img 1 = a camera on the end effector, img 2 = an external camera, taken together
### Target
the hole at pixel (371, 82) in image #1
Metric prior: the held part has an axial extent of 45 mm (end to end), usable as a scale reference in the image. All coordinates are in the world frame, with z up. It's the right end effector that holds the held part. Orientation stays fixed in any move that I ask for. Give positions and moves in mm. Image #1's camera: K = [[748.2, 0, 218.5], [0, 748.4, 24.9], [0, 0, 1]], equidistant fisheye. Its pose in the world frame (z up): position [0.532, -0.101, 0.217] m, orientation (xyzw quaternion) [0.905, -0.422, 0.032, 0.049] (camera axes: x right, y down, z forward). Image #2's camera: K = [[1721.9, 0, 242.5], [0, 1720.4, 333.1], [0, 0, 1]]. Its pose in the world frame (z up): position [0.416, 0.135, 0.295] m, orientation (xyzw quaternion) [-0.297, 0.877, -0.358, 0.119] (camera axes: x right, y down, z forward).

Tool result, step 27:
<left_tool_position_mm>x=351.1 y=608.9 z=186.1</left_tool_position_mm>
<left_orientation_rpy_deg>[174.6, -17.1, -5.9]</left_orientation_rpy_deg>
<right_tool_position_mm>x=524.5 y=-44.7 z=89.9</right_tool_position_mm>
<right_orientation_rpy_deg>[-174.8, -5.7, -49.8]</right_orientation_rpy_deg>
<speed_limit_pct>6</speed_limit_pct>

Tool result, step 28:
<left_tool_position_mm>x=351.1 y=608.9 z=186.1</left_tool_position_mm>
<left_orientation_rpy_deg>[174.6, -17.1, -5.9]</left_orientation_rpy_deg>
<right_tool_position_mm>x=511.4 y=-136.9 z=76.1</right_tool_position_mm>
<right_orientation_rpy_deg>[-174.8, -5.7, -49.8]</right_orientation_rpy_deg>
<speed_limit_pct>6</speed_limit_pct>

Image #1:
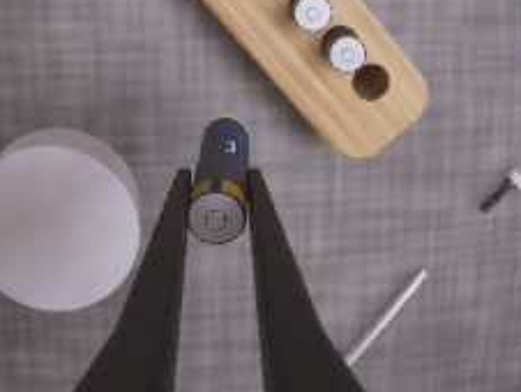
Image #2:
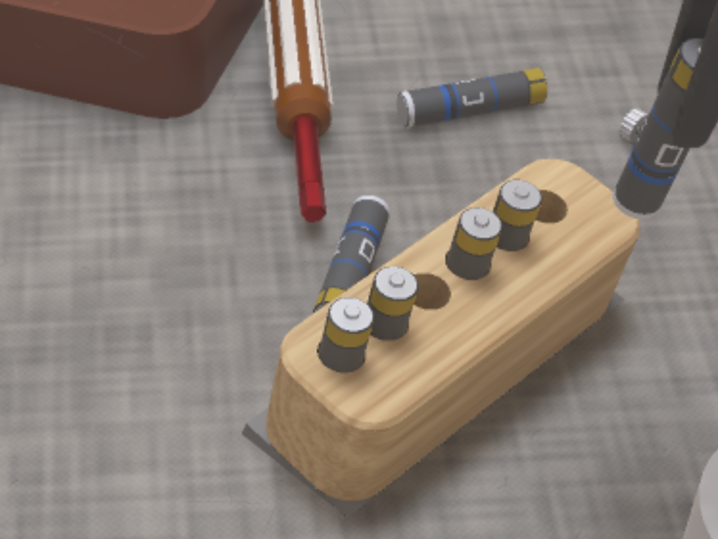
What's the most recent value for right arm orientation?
[-174.8, -5.7, -49.8]
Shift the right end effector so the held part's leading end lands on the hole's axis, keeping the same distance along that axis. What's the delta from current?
x=27.7 y=-31.3 z=4.9
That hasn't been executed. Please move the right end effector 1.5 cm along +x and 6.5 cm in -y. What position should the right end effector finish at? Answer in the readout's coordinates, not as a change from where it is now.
x=526.4 y=-201.9 z=76.1
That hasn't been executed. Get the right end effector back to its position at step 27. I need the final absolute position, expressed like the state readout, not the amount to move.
x=524.5 y=-44.7 z=89.9
